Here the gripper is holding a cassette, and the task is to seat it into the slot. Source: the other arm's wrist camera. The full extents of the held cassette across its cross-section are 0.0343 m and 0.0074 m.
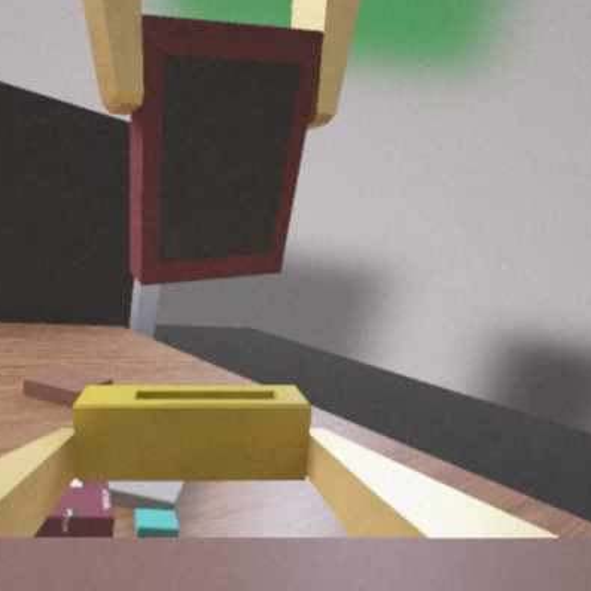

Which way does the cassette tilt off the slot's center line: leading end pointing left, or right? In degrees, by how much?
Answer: Left, 4 degrees
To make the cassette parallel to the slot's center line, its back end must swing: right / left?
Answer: Left
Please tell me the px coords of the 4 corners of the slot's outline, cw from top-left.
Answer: [136, 390], [274, 390], [280, 399], [133, 399]
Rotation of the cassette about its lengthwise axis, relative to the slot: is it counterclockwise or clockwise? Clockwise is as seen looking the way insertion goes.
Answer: Counterclockwise
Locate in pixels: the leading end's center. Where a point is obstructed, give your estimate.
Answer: [207, 273]
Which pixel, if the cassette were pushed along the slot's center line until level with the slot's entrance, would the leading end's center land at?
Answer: [206, 395]
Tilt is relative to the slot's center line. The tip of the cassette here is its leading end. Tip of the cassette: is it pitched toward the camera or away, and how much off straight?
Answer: Away, 18°
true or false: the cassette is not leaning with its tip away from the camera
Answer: false
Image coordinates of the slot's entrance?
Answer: [206, 394]
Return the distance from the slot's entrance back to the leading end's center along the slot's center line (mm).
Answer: 28.6 mm
